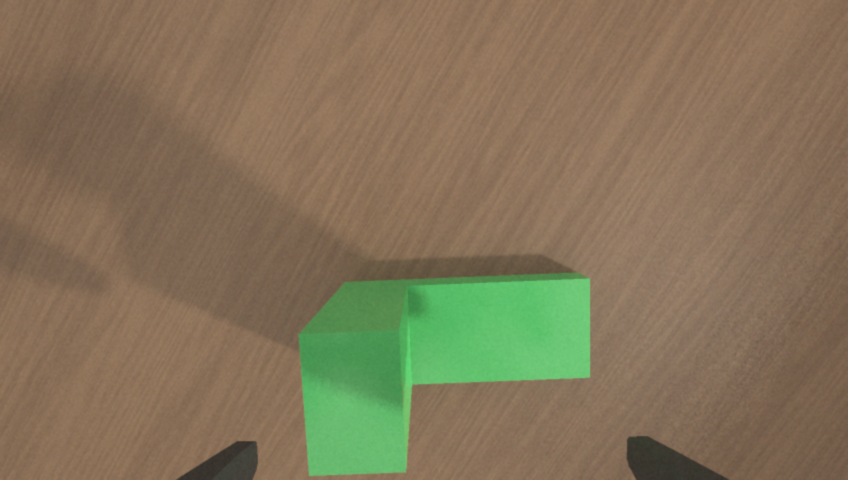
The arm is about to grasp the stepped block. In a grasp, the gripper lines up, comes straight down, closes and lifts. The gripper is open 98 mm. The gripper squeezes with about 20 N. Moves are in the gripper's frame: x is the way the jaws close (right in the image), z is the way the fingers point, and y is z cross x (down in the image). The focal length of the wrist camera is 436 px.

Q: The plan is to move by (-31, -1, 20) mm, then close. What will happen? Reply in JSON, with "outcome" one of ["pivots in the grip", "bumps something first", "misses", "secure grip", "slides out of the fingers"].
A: {"outcome": "secure grip"}
